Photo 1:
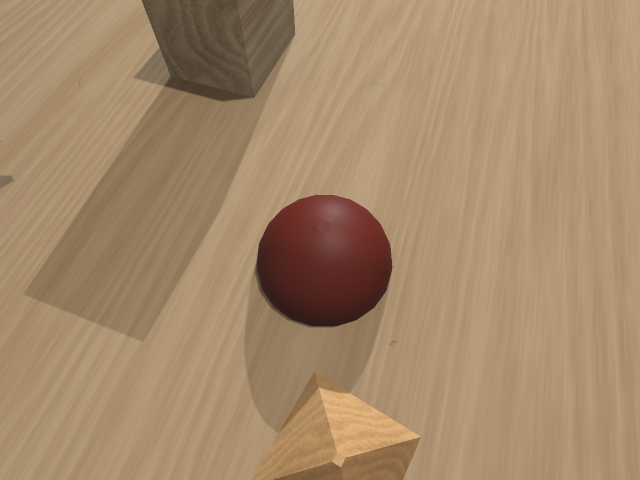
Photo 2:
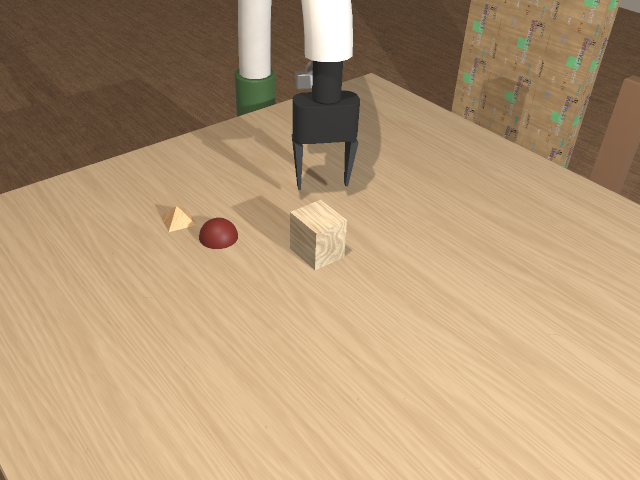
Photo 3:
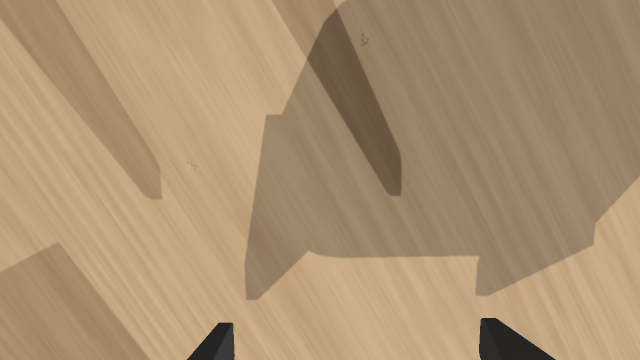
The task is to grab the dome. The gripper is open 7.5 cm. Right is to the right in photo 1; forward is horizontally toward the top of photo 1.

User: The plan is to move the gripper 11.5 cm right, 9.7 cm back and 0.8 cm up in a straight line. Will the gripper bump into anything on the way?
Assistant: No
